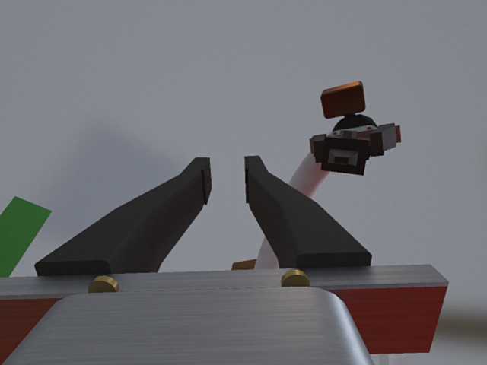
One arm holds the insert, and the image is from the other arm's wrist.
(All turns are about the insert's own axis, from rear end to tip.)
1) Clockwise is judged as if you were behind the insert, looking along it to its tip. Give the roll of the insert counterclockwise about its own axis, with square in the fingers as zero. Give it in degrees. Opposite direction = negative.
13
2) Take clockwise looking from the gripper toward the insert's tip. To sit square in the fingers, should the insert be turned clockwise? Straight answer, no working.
Yes
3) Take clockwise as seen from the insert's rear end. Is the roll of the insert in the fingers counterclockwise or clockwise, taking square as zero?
Counterclockwise
